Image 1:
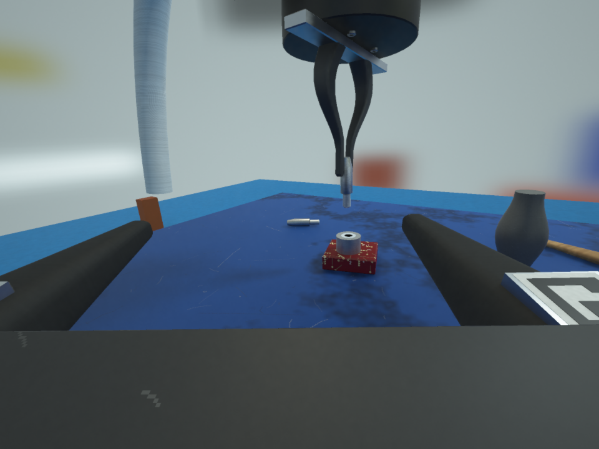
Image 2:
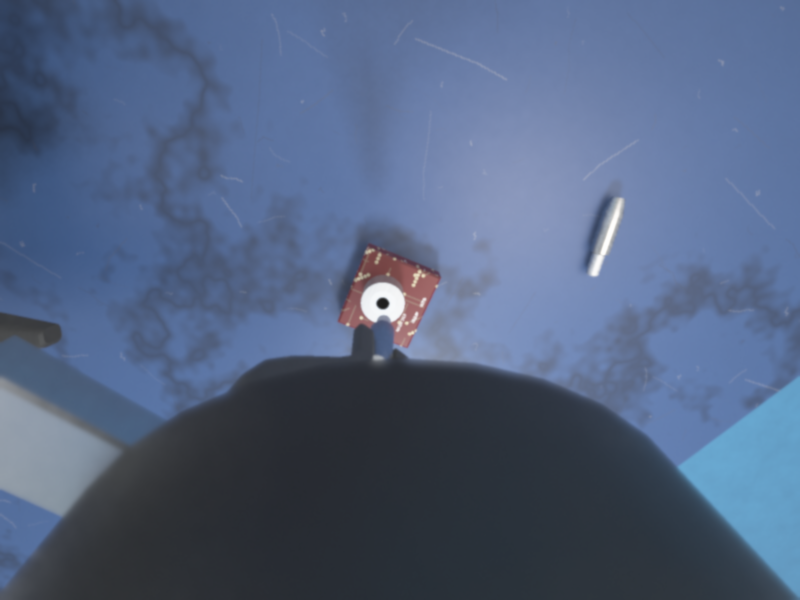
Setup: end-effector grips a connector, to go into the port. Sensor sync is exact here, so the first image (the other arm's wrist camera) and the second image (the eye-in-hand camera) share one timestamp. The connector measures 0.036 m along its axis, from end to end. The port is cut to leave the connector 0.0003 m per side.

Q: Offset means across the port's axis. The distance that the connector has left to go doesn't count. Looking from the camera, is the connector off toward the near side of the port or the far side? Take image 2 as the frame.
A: Near side

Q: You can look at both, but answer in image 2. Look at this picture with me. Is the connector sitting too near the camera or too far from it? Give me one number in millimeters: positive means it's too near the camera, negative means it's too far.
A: +1.2 mm

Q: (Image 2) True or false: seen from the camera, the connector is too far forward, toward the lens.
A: True

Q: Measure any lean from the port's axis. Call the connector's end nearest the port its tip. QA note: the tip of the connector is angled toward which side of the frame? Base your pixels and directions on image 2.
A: Right

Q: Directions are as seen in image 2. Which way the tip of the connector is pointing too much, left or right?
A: It points too much to the right.

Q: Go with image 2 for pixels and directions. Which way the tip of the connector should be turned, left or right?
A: It should be turned to the left.

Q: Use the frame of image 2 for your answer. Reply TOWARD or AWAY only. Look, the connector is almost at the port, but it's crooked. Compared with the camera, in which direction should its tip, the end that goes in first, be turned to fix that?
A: TOWARD

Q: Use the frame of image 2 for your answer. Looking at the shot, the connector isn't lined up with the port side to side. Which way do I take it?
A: Left
